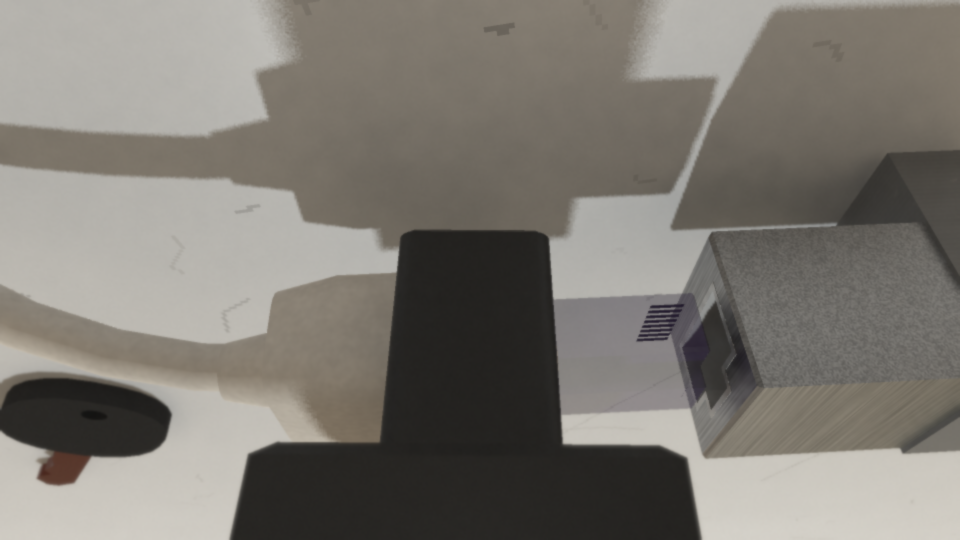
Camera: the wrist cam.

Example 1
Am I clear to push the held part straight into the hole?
Yes. It's lined up and straight, so guide it straight in.
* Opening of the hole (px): (704, 349)
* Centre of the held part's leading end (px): (687, 349)
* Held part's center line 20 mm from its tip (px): (496, 358)
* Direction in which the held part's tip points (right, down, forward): [1.00, -0.04, 0.03]
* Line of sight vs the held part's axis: 71°
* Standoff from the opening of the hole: 1.9 mm
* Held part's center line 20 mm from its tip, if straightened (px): (496, 359)
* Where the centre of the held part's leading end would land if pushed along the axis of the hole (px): (705, 348)
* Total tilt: 0°
